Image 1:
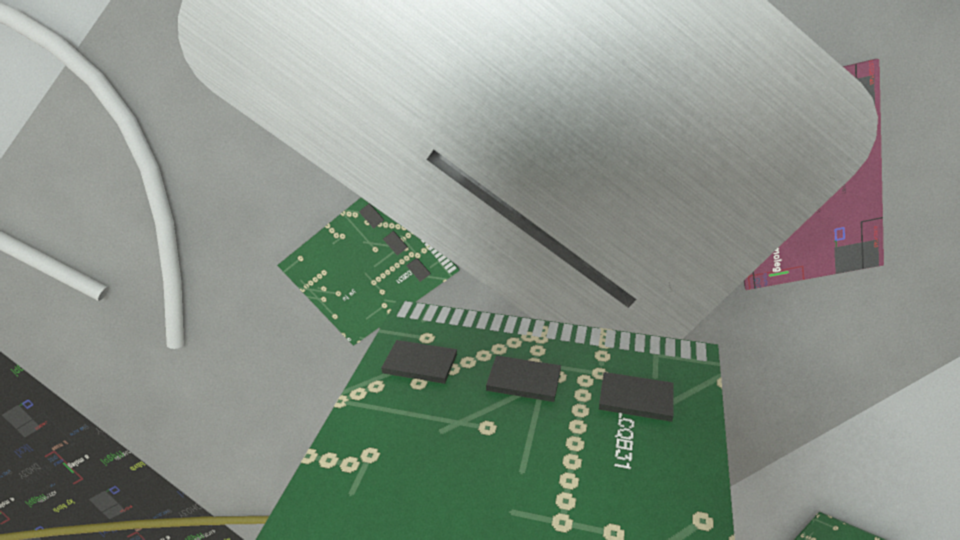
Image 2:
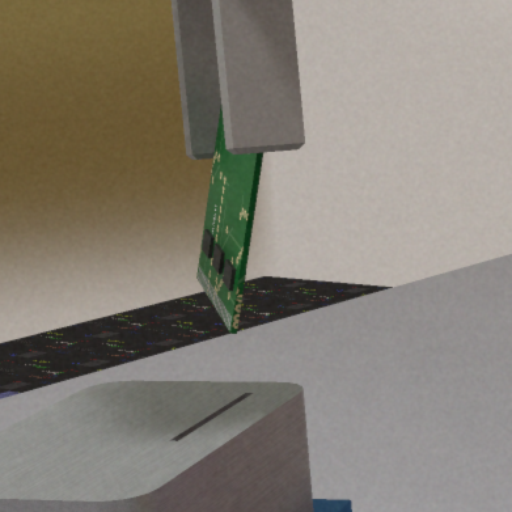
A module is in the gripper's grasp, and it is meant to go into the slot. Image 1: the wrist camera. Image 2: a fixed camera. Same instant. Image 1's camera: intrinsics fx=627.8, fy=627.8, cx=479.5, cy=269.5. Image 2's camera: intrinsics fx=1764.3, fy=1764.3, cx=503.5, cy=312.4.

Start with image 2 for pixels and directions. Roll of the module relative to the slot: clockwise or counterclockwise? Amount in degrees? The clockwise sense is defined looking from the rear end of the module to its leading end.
Counterclockwise, 35°
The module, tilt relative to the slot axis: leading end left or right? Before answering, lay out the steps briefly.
Leading end at (215, 305)
30 mm back along its center line: (231, 193)
If it were straight, that would be at (205, 190)
The difference has a component of 26.2 px right
At about 3.97 px/mm, that's 26.2 / 3.97 = 6.6 mm
Its rear end leans asin(6.6 / 30) = 13° that way, so its leading end points left
Answer: Left
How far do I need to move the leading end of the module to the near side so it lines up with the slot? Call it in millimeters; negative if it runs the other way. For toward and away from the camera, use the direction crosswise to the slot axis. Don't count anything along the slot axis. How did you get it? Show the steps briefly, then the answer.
Image 2: leading end at (215, 305), slot at (213, 415)
Image 1: leading end at (548, 324), slot at (534, 231)
Let g be the gap along the axis, d the offset away from image 2's camera, and s the offset to the right in image 2
s ≈ 3.2 mm
In image 2 it looks 28.4 mm out along the axis: 0.97 g + 0.24 d = 28.4
In image 1 it looks 2.8 mm across the axis (right is positive): 0.99 d - 0.16 s = 2.8
Solving: g = 28.5 mm, d = 3.3 mm
Answer: 3.3
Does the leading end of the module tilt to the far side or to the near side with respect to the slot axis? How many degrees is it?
Far side, 7°
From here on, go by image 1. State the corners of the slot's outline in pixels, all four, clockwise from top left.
(433, 149), (637, 299), (628, 308), (426, 159)
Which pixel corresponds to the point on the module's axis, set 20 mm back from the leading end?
(522, 429)
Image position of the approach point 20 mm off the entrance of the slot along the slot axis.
(531, 275)
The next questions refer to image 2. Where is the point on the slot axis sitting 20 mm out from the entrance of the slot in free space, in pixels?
(206, 340)
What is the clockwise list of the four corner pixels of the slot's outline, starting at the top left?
(169, 440), (245, 393), (253, 393), (177, 441)
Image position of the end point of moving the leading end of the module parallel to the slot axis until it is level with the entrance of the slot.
(225, 411)
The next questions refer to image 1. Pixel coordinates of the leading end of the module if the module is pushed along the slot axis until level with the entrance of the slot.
(548, 251)
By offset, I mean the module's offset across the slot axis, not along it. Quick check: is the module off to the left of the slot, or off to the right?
It's off to the right.
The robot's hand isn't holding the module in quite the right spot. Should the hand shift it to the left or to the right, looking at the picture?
It should shift it to the left.
